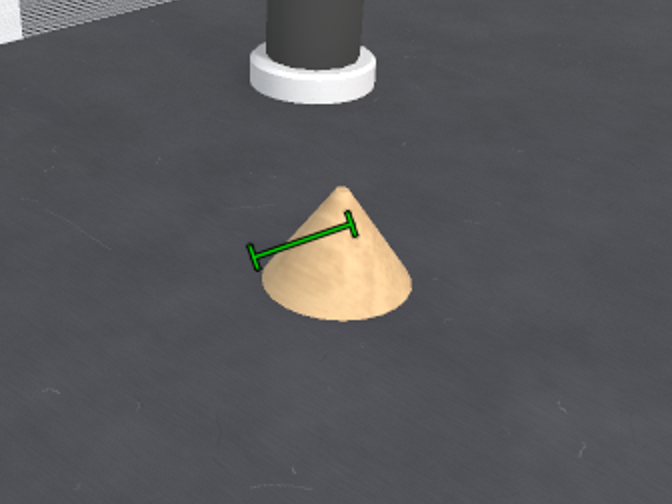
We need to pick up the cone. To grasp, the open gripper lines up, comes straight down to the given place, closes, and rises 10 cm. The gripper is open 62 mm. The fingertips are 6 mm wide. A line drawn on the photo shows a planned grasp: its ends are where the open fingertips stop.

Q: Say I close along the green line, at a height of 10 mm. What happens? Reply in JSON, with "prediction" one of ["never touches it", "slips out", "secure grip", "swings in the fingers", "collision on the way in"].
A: {"prediction": "slips out"}
